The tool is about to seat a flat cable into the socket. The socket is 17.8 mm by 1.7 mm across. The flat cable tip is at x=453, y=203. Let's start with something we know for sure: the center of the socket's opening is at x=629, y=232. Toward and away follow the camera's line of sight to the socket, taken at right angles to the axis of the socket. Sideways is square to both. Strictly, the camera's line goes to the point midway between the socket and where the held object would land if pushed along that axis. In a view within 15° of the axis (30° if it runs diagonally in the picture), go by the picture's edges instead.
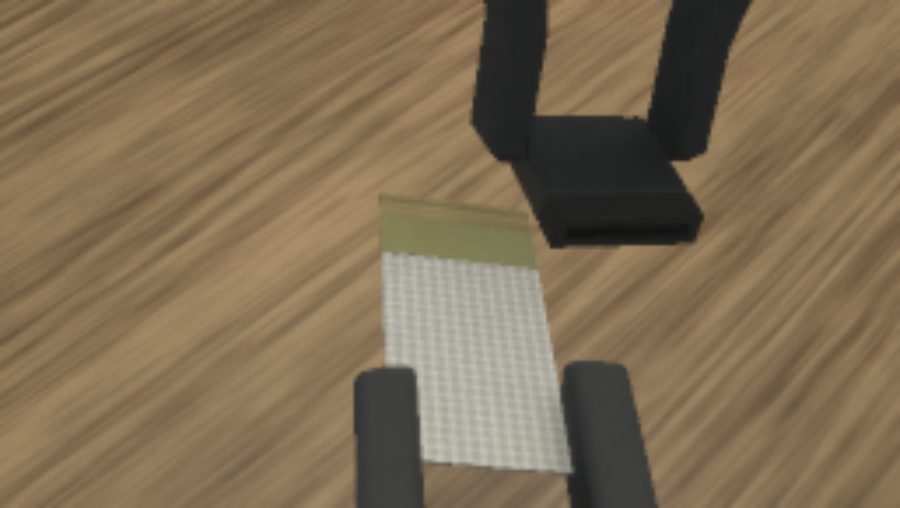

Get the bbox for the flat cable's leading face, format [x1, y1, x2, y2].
[380, 192, 525, 213]
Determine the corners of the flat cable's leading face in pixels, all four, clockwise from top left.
x=381, y=192, x=525, y=210, x=524, y=213, x=380, y=195
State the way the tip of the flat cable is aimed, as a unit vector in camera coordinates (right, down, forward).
[-0.01, -0.67, 0.74]
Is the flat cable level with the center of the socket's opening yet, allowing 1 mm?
no
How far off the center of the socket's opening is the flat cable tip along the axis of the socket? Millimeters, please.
10 mm
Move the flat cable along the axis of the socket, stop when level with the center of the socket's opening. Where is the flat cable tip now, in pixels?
x=432, y=150
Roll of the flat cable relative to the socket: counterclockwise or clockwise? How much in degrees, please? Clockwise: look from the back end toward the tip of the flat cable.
2 deg clockwise
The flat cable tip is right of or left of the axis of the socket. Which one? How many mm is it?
17 mm left
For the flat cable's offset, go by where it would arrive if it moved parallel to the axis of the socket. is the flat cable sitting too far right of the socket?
no
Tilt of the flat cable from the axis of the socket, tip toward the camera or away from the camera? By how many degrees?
6 deg away
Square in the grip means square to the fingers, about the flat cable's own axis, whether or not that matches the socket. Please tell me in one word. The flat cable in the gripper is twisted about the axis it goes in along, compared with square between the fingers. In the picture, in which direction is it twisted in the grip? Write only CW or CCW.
CW
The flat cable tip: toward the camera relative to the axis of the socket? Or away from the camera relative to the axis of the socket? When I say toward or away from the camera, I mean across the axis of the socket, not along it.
toward
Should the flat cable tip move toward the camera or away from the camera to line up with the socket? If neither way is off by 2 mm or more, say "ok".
away
